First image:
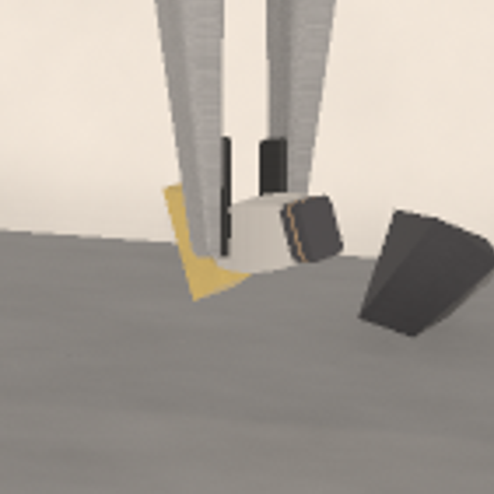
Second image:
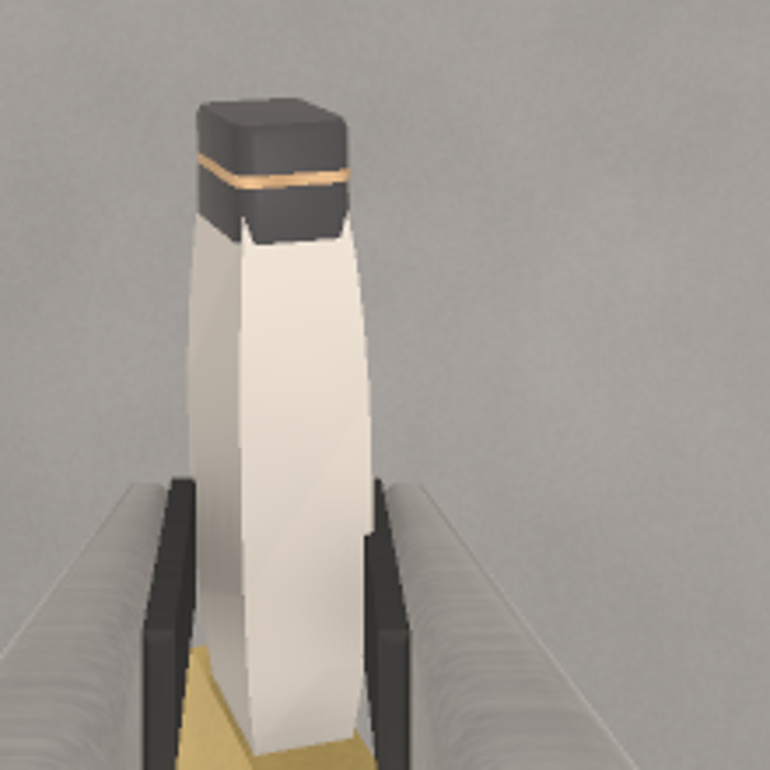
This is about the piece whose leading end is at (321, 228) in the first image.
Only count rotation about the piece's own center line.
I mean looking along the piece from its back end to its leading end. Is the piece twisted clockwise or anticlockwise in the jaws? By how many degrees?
Clockwise, 17°
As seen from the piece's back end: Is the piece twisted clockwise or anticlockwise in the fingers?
Clockwise
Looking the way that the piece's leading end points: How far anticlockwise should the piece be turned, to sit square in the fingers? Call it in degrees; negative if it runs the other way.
17
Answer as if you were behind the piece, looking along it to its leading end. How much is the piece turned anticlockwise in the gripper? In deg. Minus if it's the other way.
-17
